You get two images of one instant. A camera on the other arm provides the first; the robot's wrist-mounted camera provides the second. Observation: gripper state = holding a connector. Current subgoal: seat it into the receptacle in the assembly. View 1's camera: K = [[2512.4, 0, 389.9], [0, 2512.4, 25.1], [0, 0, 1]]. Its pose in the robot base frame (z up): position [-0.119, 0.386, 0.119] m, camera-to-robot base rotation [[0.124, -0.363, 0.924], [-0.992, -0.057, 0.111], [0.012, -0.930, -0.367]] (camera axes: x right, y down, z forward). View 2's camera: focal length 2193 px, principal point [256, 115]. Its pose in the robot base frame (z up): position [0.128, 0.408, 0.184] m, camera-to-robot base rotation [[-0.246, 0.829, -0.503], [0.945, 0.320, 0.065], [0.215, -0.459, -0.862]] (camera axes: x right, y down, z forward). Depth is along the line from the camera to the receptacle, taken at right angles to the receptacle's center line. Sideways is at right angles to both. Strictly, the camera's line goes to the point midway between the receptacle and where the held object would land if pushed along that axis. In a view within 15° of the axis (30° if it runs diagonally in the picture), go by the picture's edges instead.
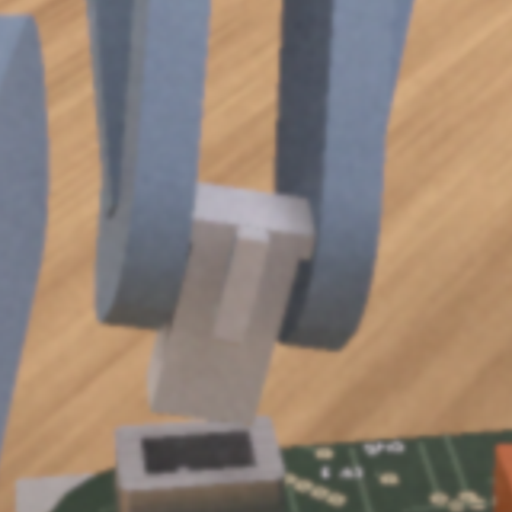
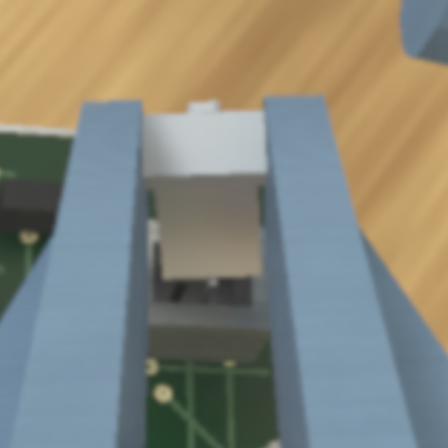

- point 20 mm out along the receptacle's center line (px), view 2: [252, 170]
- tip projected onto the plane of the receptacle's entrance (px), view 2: [201, 273]
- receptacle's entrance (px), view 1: [198, 452]
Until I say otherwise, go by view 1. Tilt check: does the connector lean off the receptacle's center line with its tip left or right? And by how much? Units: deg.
left, 13°
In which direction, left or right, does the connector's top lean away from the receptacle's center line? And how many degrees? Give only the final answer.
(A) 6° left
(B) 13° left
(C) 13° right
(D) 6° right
C
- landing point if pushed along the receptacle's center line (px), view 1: [199, 452]
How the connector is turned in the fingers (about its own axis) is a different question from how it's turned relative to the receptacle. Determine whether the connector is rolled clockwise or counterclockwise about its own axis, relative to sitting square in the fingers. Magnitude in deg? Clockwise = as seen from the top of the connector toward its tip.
0°
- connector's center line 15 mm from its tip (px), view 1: [242, 235]
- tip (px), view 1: [198, 402]
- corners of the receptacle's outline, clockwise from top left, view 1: [139, 437], [249, 429], [257, 466], [145, 475]
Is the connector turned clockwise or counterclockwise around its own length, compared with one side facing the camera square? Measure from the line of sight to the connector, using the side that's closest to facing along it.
counterclockwise
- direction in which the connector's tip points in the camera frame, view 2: [0.01, 0.53, 0.85]
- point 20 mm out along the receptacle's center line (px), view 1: [193, 218]
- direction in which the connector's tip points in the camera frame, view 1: [-0.25, 0.89, 0.39]
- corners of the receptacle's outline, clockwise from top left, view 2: [152, 241], [250, 246], [253, 307], [152, 301]
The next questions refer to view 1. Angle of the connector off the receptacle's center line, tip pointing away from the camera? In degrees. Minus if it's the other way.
+4
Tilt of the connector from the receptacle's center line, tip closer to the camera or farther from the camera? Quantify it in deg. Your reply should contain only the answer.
farther, 4°
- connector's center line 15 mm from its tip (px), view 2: [205, 159]
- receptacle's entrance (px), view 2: [202, 274]
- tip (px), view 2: [211, 252]
